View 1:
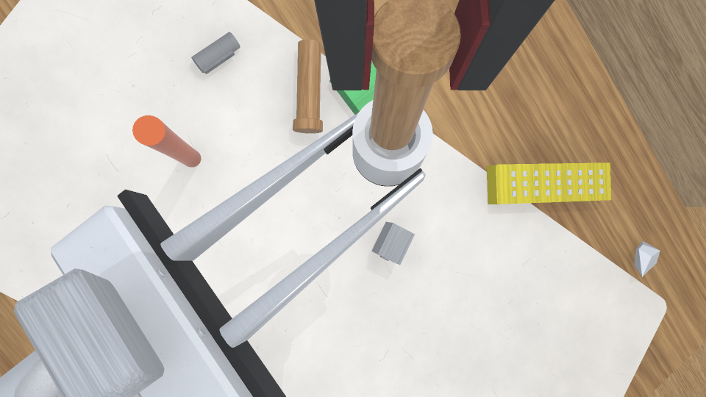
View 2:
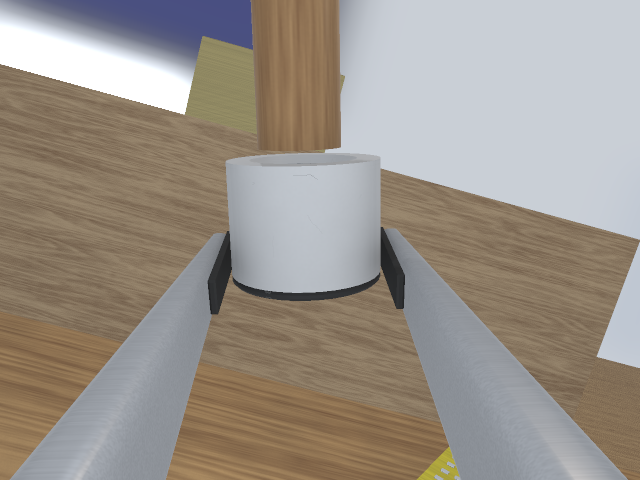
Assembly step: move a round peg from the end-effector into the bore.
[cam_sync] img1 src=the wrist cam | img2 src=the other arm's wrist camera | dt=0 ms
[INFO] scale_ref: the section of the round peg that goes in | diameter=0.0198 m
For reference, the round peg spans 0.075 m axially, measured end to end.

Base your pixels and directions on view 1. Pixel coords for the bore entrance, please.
(392, 132)
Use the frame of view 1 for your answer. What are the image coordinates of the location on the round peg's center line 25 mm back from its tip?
(397, 106)
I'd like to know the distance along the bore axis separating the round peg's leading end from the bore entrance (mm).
2.6
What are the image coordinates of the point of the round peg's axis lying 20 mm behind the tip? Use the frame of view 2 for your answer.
(296, 59)
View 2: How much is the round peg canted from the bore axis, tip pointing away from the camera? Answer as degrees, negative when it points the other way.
0
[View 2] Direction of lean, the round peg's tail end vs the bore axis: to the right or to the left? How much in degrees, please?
0°
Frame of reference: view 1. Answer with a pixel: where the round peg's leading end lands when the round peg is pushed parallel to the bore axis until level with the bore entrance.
(391, 131)
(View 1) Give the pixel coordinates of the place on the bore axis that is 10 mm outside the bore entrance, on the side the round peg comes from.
(394, 124)
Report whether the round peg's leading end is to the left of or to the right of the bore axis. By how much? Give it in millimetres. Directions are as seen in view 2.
0.8 mm left
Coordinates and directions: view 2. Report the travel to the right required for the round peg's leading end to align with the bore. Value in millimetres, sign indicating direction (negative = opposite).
0.8
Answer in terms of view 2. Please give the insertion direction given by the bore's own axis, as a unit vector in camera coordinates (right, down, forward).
[0.02, 0.97, 0.23]
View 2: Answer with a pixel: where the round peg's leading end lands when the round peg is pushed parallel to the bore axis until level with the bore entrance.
(299, 158)
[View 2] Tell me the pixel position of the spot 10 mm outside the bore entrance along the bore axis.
(302, 115)
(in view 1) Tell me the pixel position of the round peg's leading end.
(392, 129)
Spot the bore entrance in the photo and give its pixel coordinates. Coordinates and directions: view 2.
(303, 158)
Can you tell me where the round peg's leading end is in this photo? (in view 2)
(299, 147)
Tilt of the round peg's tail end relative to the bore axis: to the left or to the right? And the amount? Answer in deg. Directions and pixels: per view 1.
0°
